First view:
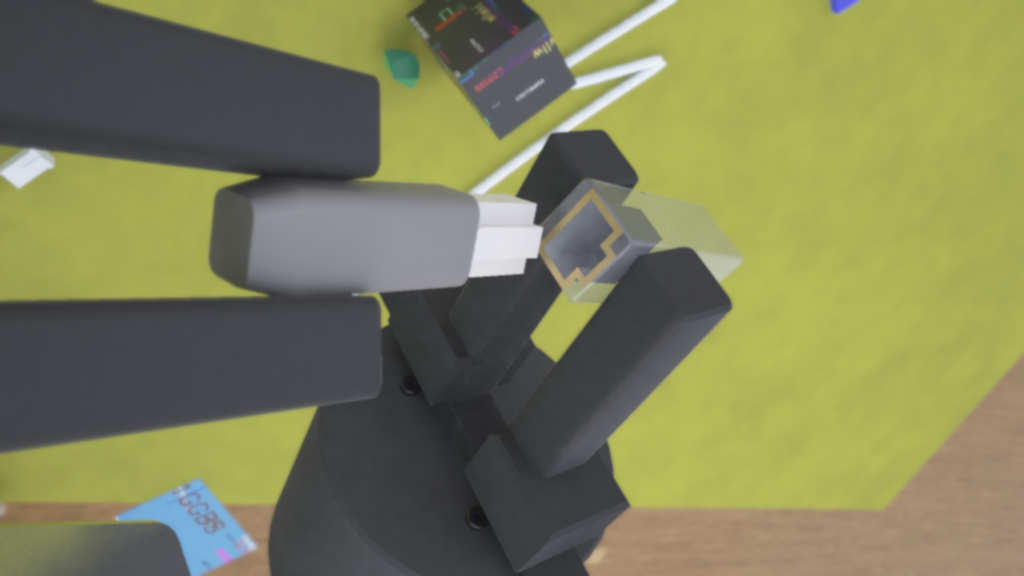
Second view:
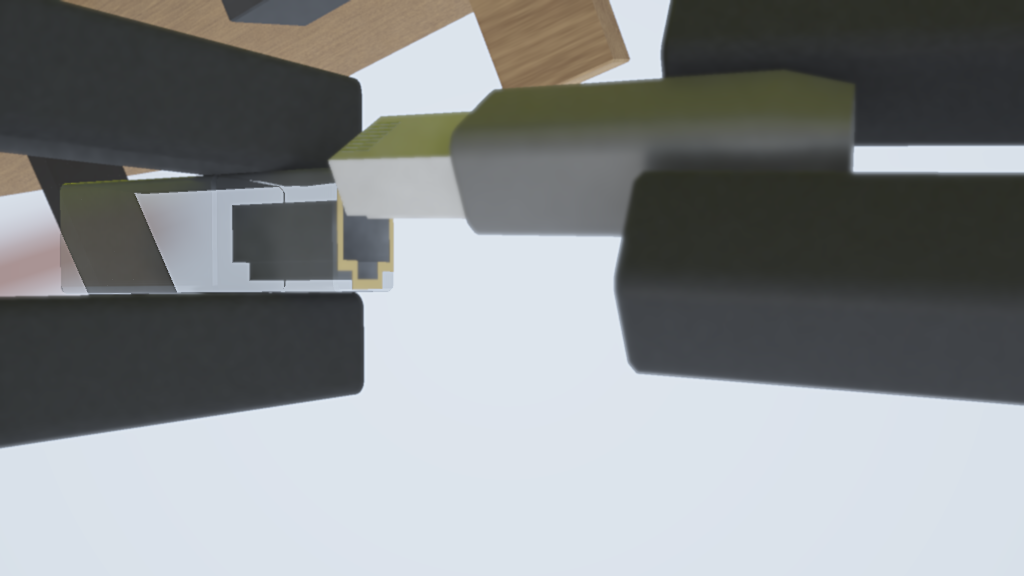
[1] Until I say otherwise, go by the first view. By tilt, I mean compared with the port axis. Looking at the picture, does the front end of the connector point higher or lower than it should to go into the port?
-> higher

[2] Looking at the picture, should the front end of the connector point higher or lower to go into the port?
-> lower

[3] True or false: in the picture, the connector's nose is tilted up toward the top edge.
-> True

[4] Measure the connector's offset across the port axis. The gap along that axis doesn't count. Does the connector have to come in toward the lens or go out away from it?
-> in

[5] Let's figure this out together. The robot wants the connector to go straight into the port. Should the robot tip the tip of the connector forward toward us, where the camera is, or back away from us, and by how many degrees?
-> Back away from us, 2 degrees.

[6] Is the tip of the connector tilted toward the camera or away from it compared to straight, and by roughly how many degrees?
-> Toward the camera, 2°

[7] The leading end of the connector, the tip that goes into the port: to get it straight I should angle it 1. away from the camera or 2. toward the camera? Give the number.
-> 1

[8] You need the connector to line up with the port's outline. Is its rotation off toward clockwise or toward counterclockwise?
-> It's off toward counterclockwise.
